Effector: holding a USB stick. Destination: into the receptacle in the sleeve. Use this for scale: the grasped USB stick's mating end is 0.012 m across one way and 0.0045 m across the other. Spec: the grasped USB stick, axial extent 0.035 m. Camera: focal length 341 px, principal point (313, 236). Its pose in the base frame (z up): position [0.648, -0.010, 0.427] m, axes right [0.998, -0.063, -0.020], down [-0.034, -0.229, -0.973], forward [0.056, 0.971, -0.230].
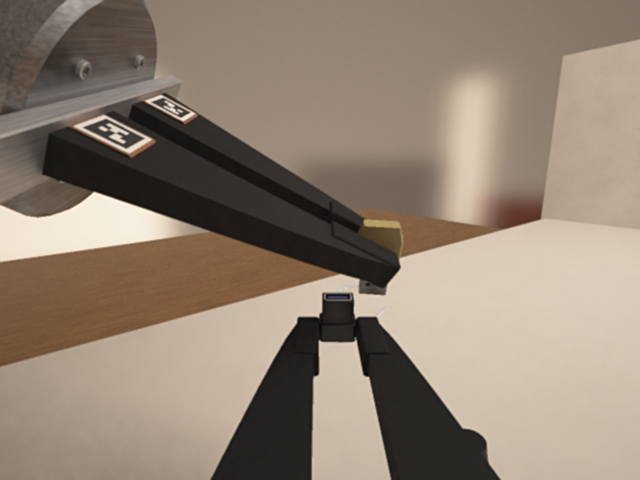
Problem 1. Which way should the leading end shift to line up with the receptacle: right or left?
Left
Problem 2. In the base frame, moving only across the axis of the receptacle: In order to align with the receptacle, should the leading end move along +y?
Yes
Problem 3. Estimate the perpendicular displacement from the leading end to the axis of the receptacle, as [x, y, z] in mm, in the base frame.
[-13.7, 11.2, 2.1]
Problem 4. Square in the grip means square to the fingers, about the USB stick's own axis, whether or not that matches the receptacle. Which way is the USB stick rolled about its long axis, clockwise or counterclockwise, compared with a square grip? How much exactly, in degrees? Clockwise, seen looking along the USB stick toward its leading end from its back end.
3° clockwise
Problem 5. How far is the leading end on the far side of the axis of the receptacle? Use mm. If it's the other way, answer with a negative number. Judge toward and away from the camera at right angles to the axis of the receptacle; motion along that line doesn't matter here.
-8.4
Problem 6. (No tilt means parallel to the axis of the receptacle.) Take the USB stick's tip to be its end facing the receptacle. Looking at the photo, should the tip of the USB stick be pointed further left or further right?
It should be pointed further right.
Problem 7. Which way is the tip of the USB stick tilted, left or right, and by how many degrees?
Left, 3 degrees
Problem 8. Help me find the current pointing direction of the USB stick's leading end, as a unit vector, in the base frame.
[-0.03, 0.29, -0.96]
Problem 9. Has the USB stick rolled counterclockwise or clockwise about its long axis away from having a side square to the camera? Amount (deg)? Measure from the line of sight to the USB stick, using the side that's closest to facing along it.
10° counterclockwise
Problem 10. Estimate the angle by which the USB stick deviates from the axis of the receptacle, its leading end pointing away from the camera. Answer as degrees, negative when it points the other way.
6
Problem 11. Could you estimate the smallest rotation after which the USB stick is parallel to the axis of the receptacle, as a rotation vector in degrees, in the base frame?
[-6, -2, 0]
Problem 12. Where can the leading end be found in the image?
(371, 291)
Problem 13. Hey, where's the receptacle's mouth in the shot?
(337, 296)
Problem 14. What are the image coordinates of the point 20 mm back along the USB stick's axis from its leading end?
(377, 254)
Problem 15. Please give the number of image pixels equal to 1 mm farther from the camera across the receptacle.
1.2
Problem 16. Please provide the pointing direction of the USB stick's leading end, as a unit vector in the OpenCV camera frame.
[-0.03, 0.86, 0.50]
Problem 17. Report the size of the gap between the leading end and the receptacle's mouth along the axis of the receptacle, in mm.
9.7
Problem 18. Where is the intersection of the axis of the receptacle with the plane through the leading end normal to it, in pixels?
(338, 279)
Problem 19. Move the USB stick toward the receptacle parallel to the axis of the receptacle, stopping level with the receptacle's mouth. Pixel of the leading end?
(370, 309)
